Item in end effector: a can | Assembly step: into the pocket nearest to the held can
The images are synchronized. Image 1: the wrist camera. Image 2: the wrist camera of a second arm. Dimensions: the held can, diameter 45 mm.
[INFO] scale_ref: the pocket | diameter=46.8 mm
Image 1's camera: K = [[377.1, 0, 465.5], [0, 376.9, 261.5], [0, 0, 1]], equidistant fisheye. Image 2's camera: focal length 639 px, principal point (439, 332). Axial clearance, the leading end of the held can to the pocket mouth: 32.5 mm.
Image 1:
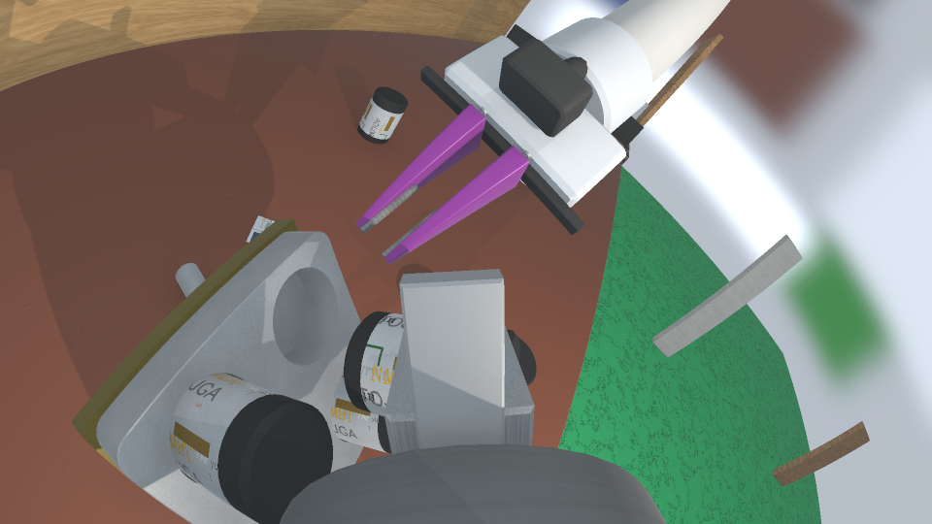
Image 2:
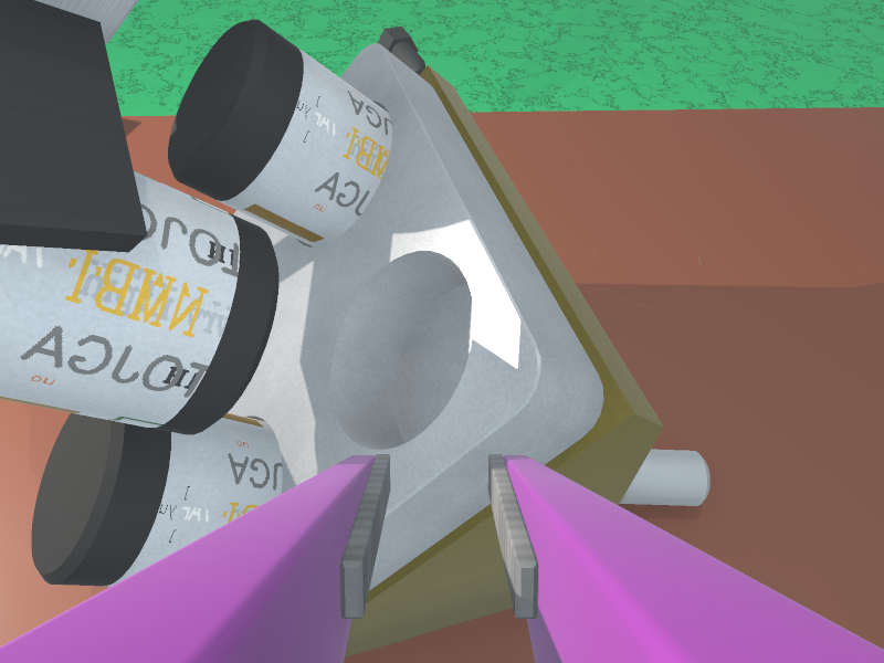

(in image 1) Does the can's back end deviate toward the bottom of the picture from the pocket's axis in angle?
Yes

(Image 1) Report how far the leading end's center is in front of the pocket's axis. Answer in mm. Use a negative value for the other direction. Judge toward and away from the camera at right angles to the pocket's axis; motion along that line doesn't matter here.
-8.8

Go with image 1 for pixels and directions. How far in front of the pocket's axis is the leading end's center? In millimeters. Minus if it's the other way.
-8.8

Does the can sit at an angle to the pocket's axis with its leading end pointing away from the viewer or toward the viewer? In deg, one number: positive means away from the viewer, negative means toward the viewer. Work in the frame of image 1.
-1
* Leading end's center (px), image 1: (370, 360)
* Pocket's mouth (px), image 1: (308, 316)
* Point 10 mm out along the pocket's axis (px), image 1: (324, 319)
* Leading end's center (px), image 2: (225, 329)
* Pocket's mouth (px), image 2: (395, 346)
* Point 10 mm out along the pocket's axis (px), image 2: (361, 333)
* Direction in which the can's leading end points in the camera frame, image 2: [0.71, 0.29, 0.64]
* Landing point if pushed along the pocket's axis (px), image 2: (346, 370)
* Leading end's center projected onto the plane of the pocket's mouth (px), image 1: (314, 348)

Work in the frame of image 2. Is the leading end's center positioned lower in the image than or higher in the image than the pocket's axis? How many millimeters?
Lower, 9.0 mm

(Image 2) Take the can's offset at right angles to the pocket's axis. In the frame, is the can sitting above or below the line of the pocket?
Below

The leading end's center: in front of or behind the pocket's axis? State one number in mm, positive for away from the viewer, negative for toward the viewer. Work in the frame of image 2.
14.4

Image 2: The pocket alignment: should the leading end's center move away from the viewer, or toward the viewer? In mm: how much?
Toward, 14.4 mm

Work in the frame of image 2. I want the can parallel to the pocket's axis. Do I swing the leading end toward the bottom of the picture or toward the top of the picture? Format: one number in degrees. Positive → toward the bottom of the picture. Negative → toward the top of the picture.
1
